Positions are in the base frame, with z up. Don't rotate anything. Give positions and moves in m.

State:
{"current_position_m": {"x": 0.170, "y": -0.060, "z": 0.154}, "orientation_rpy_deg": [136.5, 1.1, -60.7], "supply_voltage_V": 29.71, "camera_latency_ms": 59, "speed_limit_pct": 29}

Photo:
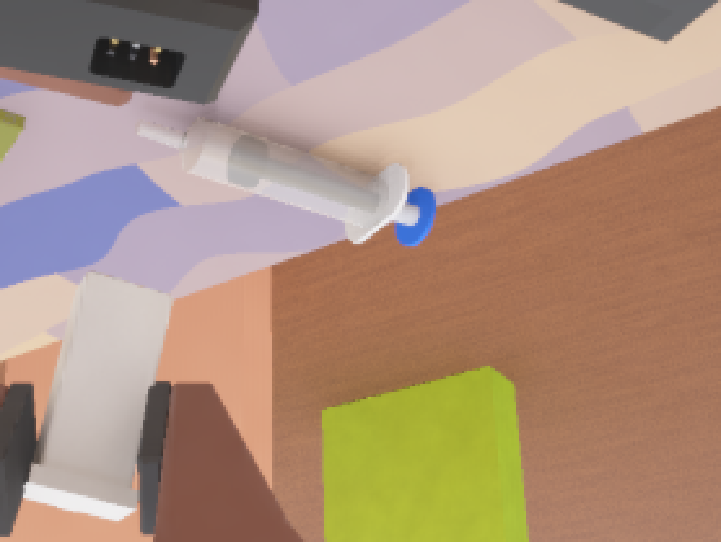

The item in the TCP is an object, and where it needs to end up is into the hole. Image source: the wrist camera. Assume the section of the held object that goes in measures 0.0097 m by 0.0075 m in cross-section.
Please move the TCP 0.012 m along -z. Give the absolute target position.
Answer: {"x": 0.170, "y": -0.060, "z": 0.142}

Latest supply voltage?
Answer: 29.71 V
